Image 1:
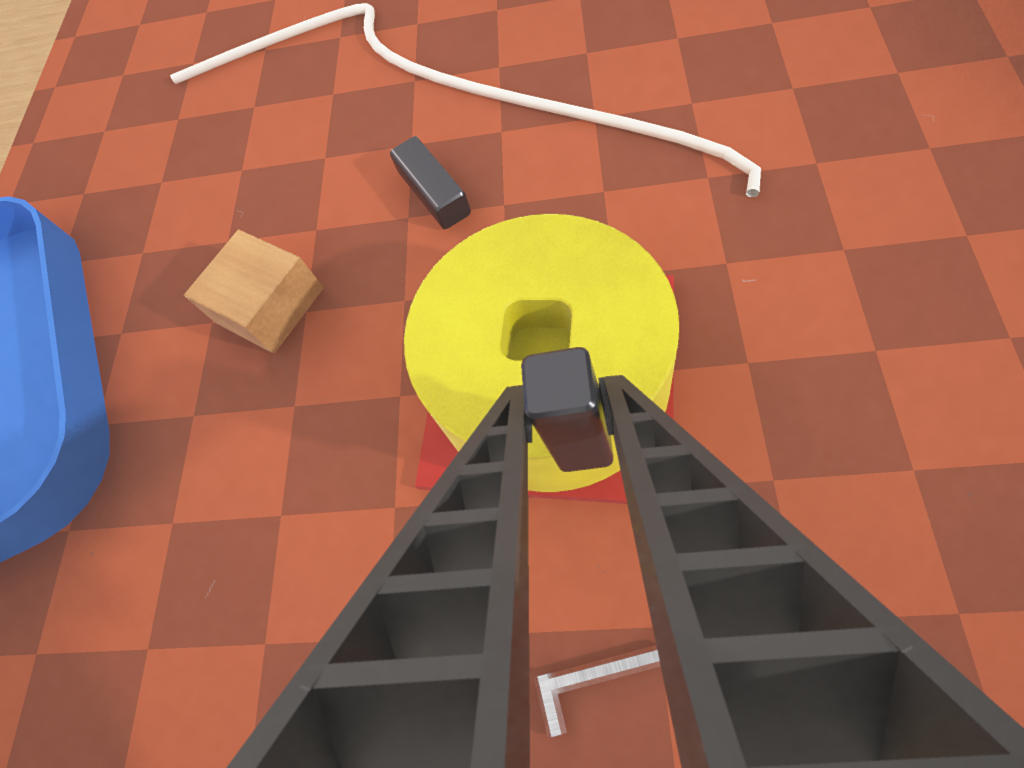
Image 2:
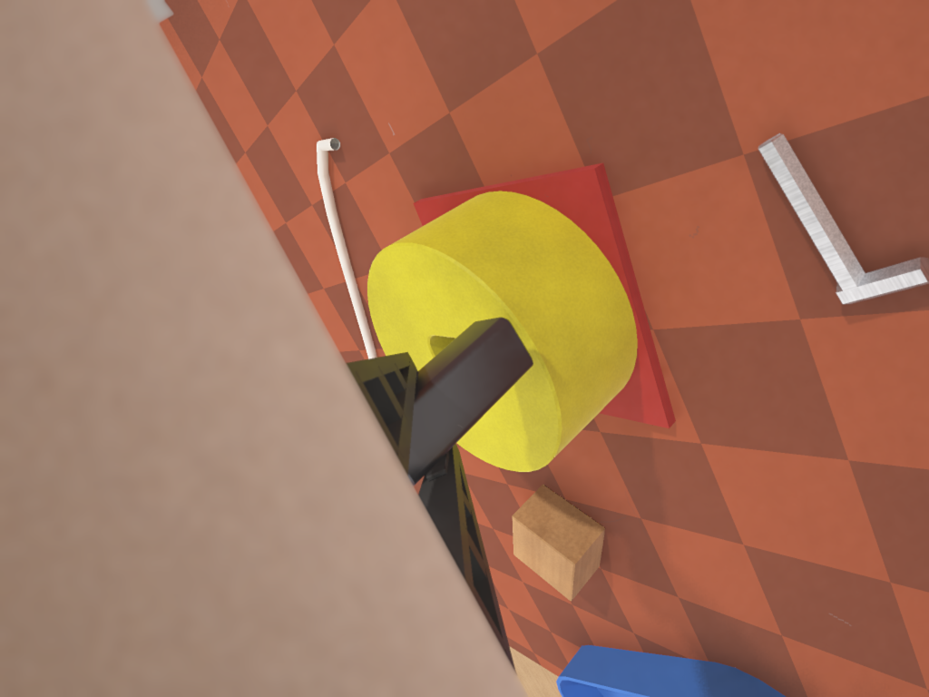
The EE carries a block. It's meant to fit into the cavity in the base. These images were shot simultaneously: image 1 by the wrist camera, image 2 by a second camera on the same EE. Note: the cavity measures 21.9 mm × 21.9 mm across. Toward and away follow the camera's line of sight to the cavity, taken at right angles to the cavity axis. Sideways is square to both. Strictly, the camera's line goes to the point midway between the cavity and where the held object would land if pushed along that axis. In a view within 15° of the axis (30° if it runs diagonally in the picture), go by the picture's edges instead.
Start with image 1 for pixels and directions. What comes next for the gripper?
Swing the block's tail end 4° right, pivoting on its tip. Twist it 10° clockwise, as seen from its tail end. Move the block 6.3 mm left and 43.1 mm farther from the camera. Then slide it straight in.
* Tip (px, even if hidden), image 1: [583, 443]
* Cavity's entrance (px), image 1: [535, 328]
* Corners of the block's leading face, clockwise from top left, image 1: [557, 424], [604, 417], [611, 464], [562, 470]
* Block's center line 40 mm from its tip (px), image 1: [559, 387]
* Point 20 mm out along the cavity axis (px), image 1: [527, 295]
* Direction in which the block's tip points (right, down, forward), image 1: [0.23, 0.41, 0.88]
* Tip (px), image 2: [504, 341]
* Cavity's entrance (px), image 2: [456, 366]
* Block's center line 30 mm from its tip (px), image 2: [423, 417]
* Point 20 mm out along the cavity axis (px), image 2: [410, 401]
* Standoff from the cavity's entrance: 7.9 mm
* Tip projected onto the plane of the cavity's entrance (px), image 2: [524, 326]
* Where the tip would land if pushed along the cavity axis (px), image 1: [585, 452]
